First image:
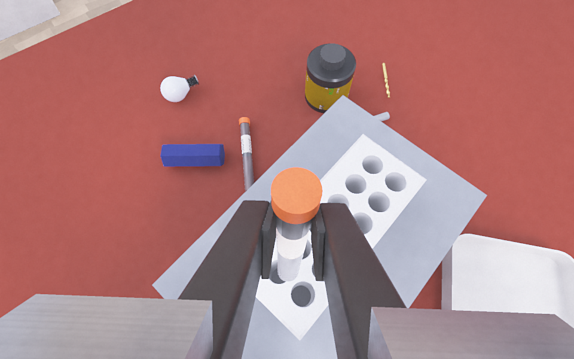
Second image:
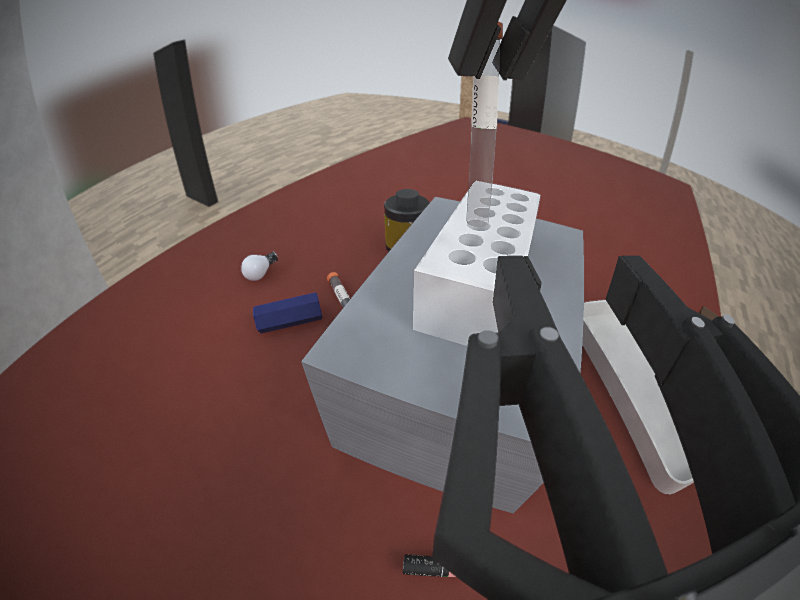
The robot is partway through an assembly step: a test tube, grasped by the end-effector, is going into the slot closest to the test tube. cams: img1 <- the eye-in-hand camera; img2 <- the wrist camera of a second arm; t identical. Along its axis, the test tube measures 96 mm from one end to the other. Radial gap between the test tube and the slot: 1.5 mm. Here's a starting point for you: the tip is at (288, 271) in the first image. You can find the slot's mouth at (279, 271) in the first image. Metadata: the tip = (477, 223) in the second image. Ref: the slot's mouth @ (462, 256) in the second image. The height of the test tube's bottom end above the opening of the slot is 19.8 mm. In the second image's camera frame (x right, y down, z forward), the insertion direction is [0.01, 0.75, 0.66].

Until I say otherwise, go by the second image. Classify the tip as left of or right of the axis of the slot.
right

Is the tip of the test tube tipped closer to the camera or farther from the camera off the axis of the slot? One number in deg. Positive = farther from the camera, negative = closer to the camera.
-7

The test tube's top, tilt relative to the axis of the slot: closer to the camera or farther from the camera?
farther

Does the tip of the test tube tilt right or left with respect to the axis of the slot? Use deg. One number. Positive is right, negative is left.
2

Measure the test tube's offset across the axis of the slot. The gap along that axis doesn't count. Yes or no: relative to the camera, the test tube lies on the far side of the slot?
Yes

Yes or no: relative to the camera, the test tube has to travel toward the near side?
Yes
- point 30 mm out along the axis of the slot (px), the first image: (276, 265)
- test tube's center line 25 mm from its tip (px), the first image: (289, 259)
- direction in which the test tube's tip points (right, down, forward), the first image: [-0.03, 0.48, 0.88]
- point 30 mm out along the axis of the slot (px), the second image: (467, 204)
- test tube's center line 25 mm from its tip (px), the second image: (481, 174)
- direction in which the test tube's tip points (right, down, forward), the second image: [0.01, 0.82, 0.57]
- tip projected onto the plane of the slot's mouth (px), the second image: (472, 256)
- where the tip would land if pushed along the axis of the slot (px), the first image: (288, 274)

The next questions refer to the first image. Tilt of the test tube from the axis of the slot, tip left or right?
left

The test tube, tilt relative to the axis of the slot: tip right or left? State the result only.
left
